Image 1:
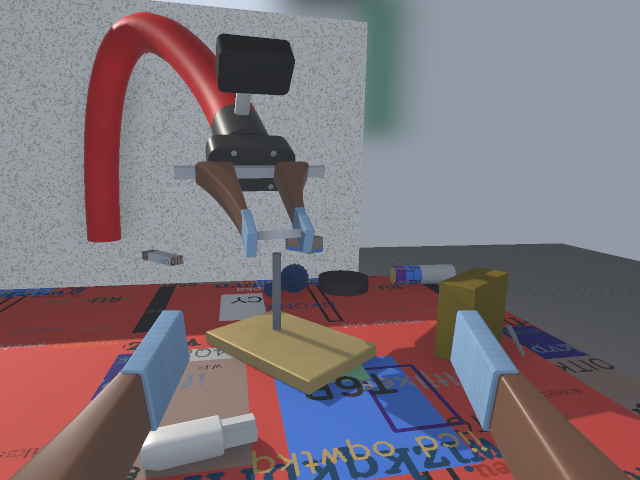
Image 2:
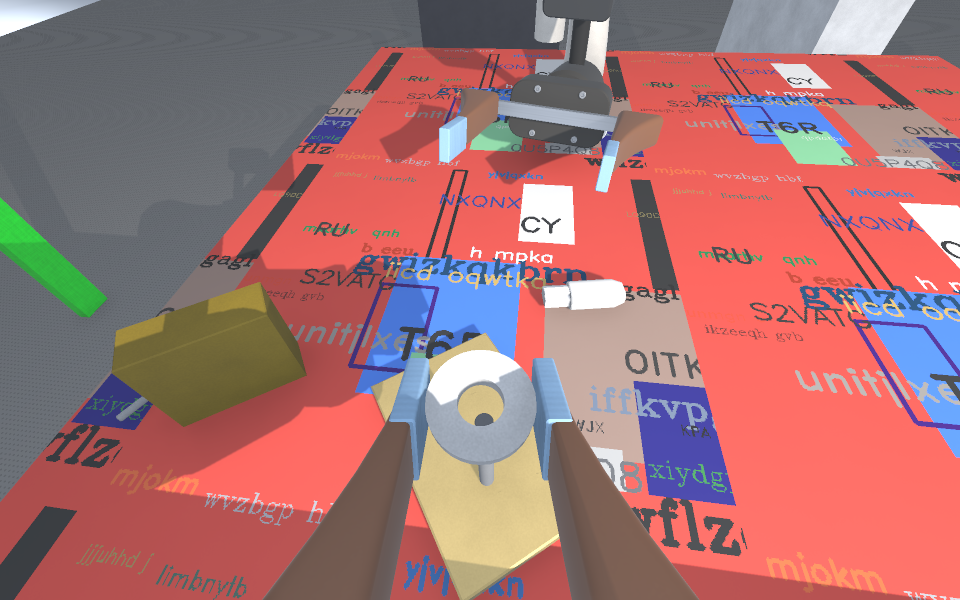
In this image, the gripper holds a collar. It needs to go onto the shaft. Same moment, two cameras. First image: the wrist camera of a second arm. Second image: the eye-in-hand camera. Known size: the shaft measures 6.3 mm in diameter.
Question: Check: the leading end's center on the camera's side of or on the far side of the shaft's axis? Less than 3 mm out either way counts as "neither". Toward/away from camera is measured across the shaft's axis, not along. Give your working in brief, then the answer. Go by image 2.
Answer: Image 2: leading end at (480, 407), shaft at (484, 421)
Image 1: leading end at (277, 238), shaft at (276, 253)
Let g be the gap along the axis, d the offset away from image 2's camera, and s the offset to the right in image 2
s ≈ -0.8 mm
In image 2 it looks 4.1 mm out along the axis: 0.41 g + 0.91 d + 0.01 s = 4.1
In image 1 it looks 9.8 mm out along the axis: 0.98 g - 0.19 d - 0.06 s = 9.8
Solving: g = 10.0 mm, d = 0.0 mm
Answer: neither
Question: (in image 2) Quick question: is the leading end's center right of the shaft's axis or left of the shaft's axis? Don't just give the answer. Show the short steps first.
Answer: Leading end at (480, 407), shaft at (484, 421)
Gap along the axis ≈ 10.0 mm
Pushed straight on, it lands at (481, 421)
Its miss has a component of 2.5 px left
Scale that way ≈ 3.08 px/mm
Offset = 2.5 / 3.08 = 0.8 mm
Answer: Left
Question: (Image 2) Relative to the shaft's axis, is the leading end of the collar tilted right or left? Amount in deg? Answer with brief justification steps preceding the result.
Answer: Leading end at (480, 407)
10 mm back along its center line: (480, 397)
If it were straight, that would be at (479, 391)
The difference has a component of 0.6 px right
At about 3.48 px/mm, that's 0.6 / 3.48 = 0.2 mm
Its top leans asin(0.2 / 10) = 1° that way, so its leading end points left
Answer: Left, 1 degree
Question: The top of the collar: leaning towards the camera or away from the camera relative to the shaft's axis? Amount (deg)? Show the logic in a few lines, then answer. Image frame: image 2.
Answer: Leading end at (480, 407)
10 mm back along its center line: (480, 397)
If it were straight, that would be at (479, 391)
The difference has a component of 5.7 px towards the camera
At about 3.18 px/mm, that's 5.7 / 3.18 = 1.8 mm
Its top leans asin(1.8 / 10) = 10° that way, so its leading end points away from the camera
Answer: Towards, 10 degrees
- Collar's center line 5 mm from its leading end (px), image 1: (277, 231)
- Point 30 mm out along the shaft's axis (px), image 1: (276, 210)
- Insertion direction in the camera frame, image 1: [-0.02, 0.99, 0.17]
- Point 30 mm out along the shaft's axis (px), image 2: (481, 373)
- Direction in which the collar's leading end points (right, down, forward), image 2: [0.00, 0.53, 0.85]
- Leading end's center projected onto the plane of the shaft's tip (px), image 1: (277, 252)
